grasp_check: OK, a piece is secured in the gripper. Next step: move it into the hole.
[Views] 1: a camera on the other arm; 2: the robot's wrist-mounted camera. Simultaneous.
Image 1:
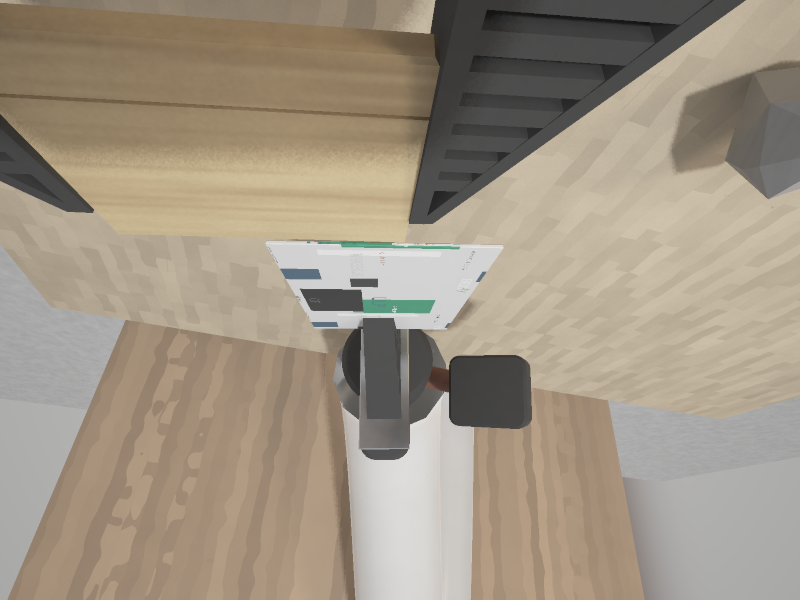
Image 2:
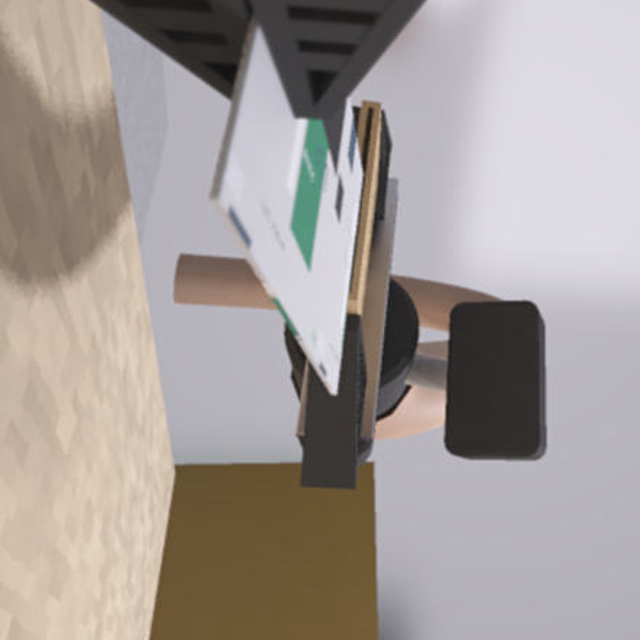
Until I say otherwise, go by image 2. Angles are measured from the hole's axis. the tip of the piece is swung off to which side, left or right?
right

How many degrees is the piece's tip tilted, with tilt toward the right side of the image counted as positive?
5°

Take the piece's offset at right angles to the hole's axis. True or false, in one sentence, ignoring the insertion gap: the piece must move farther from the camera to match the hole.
True, it must move farther from the camera.

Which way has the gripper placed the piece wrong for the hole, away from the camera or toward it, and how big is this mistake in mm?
Toward the camera, 25.4 mm.

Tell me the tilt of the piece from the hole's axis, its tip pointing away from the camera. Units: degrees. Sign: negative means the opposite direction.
+1

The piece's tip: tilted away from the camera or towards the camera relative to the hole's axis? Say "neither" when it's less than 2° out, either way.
neither
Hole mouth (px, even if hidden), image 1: (266, 227)
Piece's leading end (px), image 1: (386, 244)
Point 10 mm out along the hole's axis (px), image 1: (274, 249)
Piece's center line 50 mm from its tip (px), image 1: (382, 304)
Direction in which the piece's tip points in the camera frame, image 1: [0.05, -0.28, -0.96]
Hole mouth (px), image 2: (359, 192)
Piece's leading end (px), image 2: (348, 276)
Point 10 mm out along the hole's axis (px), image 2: (360, 170)
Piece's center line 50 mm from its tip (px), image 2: (314, 158)
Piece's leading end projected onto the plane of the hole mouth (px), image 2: (348, 285)
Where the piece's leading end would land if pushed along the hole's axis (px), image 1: (387, 232)

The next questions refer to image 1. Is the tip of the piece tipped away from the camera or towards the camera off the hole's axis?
Towards
